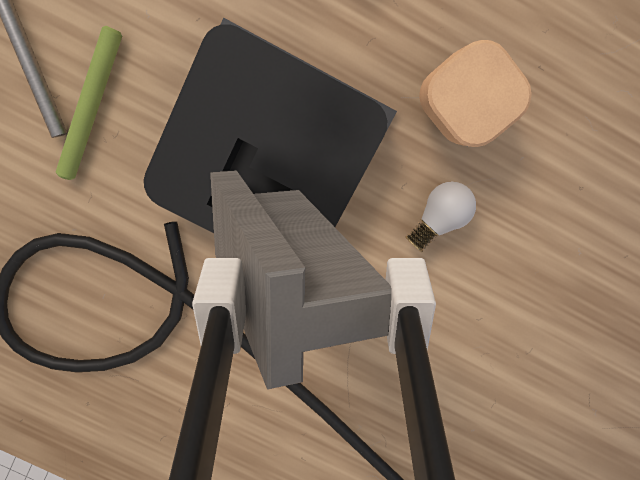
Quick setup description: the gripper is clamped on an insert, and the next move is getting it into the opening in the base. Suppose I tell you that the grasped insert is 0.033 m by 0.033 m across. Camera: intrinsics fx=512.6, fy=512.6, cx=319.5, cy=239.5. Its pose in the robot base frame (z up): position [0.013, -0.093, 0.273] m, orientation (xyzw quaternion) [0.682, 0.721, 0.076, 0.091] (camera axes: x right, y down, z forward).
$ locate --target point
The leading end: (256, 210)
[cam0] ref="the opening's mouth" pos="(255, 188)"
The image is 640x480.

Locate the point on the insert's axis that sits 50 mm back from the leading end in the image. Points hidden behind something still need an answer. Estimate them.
(295, 269)
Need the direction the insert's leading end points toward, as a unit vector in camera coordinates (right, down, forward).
[-0.34, -0.40, 0.85]
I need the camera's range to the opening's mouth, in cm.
23.5 cm
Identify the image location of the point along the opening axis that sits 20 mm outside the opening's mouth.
(248, 195)
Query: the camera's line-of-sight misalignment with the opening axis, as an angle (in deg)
11.7°
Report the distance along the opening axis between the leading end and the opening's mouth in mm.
Hard to tell when looking along the axis: about 33 to 58 mm. A look from the side would help.
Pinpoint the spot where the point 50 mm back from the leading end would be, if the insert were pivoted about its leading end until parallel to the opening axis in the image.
(230, 241)
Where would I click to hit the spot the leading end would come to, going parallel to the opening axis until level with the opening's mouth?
(269, 195)
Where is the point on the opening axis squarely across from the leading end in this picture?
(240, 202)
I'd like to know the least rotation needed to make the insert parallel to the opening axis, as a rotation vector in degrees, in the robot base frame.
[22, -10, 0]
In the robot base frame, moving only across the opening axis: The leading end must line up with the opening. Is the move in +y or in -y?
-y
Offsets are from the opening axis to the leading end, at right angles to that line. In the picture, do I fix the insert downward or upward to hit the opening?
Fix it upward in the picture.
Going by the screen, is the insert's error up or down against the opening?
The error is down on the screen.
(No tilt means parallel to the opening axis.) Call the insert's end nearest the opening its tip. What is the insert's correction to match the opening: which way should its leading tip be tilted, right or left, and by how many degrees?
Right, 21.3 degrees
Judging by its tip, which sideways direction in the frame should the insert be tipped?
Right
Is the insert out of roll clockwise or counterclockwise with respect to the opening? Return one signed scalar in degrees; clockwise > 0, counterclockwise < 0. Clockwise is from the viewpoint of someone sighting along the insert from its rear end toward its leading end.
-27.3
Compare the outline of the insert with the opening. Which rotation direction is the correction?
Clockwise
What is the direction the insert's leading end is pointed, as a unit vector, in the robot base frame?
[-0.17, -0.37, -0.91]
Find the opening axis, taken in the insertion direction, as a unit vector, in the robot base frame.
[0.00, 0.00, -1.00]
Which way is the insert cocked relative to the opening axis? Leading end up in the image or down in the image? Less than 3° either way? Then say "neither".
up
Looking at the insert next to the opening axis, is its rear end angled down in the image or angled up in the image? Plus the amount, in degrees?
down, 10.8°
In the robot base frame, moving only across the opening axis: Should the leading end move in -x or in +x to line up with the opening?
-x
